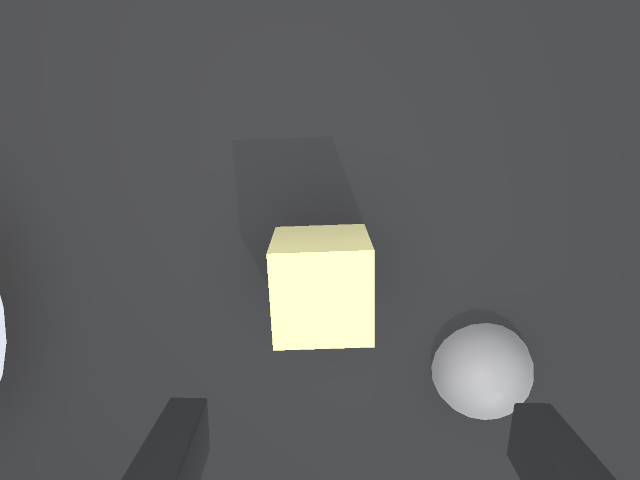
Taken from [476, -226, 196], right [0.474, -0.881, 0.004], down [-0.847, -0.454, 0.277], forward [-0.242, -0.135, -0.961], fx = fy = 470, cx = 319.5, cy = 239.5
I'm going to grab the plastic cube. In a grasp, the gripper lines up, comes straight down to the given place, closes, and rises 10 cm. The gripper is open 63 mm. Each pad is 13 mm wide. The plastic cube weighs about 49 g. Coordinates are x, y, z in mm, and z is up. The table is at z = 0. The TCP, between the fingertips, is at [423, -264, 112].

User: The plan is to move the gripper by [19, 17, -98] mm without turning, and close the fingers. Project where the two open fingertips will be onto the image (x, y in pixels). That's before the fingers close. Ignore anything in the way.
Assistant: [245, 210] and [404, 213]

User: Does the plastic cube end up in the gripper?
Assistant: No.
